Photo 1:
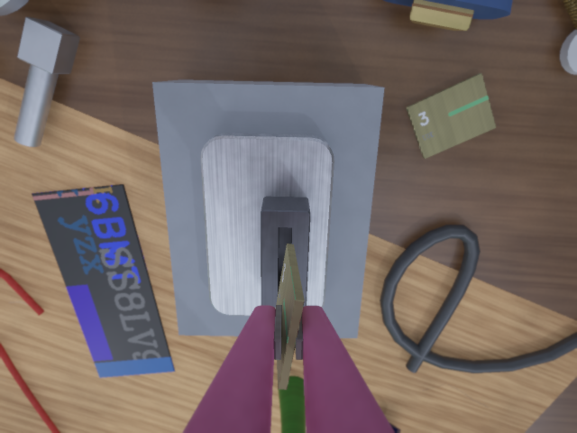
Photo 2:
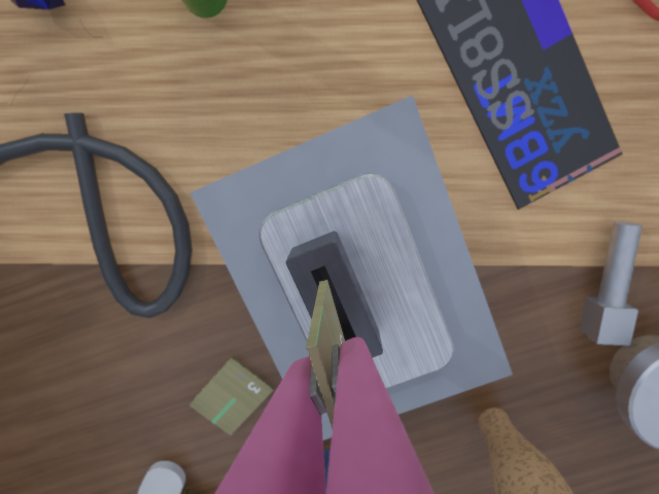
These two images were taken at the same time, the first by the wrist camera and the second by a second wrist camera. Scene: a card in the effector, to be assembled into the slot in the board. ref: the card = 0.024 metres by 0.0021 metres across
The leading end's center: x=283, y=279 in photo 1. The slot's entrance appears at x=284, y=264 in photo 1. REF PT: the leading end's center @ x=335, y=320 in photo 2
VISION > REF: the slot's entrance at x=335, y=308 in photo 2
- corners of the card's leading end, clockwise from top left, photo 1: x=286, y=243, x=293, y=244, x=281, y=314, x=274, y=313
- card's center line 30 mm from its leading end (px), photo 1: x=290, y=341
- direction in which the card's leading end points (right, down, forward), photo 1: [-0.06, -0.31, 0.95]
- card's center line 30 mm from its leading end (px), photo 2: x=328, y=391
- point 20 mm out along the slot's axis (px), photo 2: x=334, y=340
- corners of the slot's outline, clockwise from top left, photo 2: x=310, y=271, x=324, y=265, x=359, y=344, x=345, y=349
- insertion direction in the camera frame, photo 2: [0.03, -0.24, 0.97]
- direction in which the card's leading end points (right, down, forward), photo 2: [0.06, -0.31, 0.95]
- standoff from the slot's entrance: 9.2 mm
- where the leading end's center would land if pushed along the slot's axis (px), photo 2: x=335, y=307
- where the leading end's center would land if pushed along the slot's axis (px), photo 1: x=284, y=265

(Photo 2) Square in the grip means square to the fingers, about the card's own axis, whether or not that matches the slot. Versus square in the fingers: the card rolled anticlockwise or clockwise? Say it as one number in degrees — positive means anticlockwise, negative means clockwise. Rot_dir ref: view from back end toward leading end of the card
-9

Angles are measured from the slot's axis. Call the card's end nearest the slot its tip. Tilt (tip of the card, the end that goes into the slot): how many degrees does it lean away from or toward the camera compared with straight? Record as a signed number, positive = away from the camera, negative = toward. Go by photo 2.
-4°

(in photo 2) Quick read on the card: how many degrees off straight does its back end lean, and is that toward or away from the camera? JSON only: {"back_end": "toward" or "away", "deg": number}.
{"back_end": "away", "deg": 4}

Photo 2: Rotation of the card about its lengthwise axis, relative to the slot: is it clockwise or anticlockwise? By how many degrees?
clockwise, 8°

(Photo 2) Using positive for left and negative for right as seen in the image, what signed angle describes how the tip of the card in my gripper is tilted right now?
-2°

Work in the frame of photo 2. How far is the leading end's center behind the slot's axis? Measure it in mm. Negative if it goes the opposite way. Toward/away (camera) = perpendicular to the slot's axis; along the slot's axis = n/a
-0.3

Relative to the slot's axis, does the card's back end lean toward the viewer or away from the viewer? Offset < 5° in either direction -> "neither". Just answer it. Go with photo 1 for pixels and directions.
neither

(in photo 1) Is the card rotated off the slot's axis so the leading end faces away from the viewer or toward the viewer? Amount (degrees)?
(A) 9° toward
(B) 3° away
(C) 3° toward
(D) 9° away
B
